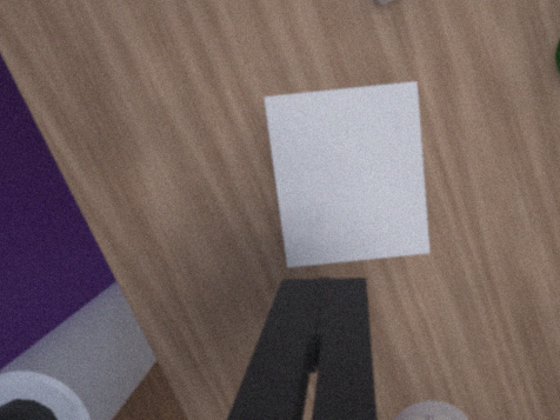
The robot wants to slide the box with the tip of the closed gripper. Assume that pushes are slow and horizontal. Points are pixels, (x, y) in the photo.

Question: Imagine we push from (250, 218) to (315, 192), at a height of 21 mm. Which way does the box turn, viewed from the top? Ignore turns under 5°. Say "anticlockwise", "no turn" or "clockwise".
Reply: no turn
